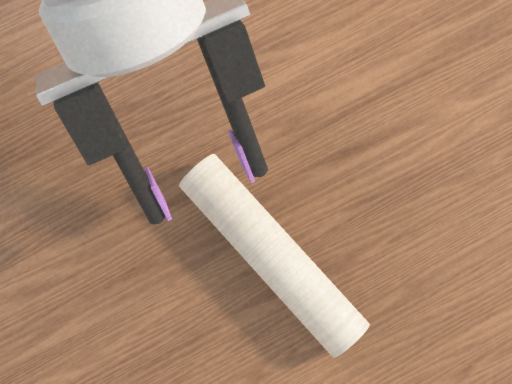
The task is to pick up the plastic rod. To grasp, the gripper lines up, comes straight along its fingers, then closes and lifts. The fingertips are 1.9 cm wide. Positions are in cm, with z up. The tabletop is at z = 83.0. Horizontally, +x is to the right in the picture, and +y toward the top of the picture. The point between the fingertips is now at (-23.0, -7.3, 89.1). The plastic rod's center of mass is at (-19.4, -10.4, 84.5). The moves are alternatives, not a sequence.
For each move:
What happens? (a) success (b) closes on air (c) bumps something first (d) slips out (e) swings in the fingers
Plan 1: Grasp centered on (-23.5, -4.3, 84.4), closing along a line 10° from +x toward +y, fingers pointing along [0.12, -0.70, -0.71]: d
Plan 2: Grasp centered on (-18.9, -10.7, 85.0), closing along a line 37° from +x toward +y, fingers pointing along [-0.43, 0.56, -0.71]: a
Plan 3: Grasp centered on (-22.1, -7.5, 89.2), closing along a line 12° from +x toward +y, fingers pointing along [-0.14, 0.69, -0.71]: b
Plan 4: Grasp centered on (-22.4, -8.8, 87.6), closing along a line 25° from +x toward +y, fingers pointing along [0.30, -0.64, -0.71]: b
